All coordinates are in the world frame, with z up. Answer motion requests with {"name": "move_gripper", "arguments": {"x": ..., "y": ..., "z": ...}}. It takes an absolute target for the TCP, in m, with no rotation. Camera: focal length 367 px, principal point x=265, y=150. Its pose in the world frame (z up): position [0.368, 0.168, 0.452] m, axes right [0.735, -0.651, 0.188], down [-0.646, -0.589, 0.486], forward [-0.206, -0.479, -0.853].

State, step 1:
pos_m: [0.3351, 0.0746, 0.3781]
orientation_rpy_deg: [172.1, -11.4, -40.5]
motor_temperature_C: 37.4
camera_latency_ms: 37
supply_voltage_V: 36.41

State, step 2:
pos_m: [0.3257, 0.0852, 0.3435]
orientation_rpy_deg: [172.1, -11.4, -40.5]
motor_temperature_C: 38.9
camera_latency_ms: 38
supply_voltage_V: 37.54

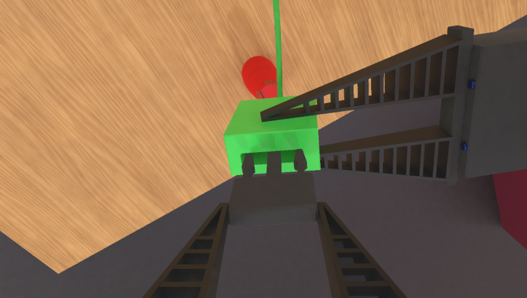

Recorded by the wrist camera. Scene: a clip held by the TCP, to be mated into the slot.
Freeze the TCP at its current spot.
{"name": "move_gripper", "arguments": {"x": 0.3257, "y": 0.0852, "z": 0.3435}}

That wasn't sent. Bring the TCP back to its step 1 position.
{"name": "move_gripper", "arguments": {"x": 0.3351, "y": 0.0746, "z": 0.3781}}
